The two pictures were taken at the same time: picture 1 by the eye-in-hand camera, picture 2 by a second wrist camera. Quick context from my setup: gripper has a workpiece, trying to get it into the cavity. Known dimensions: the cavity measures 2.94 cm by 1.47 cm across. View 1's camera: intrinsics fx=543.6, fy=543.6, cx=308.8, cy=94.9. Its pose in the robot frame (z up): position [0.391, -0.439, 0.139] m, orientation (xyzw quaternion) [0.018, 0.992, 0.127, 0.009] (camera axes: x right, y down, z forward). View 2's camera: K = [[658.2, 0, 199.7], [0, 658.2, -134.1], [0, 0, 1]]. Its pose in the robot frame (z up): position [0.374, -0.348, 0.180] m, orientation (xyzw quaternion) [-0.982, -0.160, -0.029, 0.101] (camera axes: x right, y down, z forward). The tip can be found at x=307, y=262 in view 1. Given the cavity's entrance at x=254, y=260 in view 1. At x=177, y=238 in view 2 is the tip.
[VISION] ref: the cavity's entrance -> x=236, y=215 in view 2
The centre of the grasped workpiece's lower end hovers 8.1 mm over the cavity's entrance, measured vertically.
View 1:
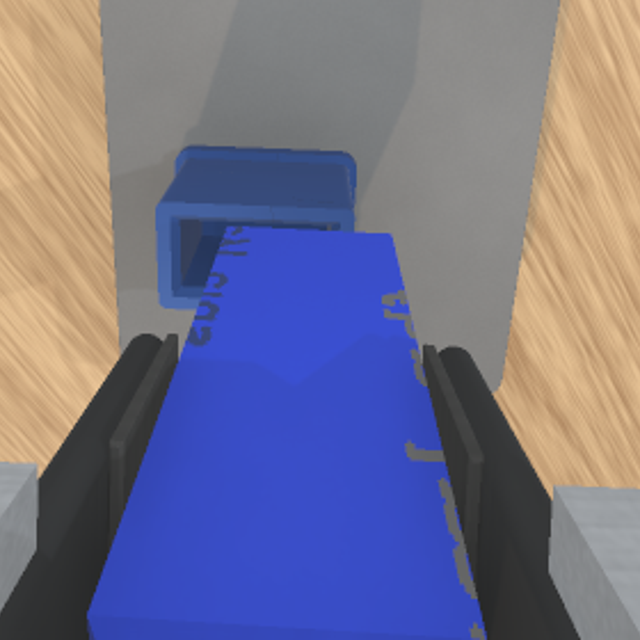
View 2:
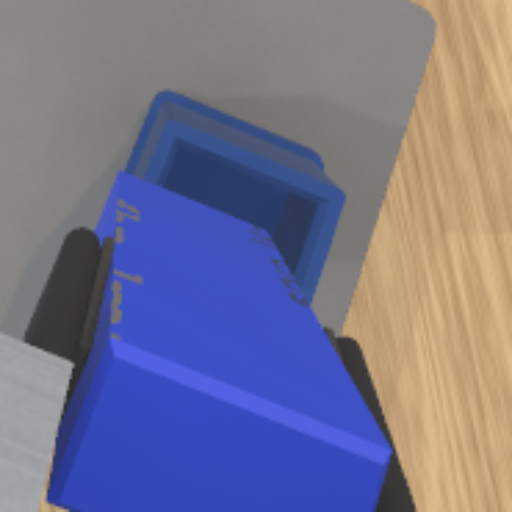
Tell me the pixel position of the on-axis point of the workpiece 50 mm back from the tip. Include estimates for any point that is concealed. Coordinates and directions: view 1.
x=290, y=574
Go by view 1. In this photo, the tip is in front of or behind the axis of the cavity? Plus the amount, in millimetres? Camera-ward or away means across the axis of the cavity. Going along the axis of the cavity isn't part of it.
In front, 5.9 mm
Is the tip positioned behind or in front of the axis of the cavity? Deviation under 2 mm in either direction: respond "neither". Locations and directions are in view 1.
In front
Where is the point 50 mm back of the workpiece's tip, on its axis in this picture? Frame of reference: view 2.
x=213, y=419
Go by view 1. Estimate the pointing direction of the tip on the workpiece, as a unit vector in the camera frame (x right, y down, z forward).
[0.03, -0.25, 0.97]
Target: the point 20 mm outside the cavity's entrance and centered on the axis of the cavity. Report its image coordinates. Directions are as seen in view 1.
x=240, y=329
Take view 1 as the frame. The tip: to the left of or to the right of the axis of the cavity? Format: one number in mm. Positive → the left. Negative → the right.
-9.9
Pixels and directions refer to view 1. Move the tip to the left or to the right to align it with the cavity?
Left
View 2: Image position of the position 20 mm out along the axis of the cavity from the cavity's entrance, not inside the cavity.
x=253, y=256
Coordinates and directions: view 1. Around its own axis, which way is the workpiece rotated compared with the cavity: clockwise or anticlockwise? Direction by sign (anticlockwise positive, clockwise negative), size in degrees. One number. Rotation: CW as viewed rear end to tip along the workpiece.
0
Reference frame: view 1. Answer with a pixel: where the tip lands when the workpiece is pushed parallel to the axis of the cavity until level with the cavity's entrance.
x=308, y=238
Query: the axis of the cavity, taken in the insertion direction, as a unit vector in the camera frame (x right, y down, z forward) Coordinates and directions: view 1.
[0.01, -0.25, 0.97]
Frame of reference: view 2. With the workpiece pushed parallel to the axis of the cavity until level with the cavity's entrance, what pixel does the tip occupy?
x=175, y=222
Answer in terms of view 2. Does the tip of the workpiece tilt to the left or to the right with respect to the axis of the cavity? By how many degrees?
Left, 1 deg
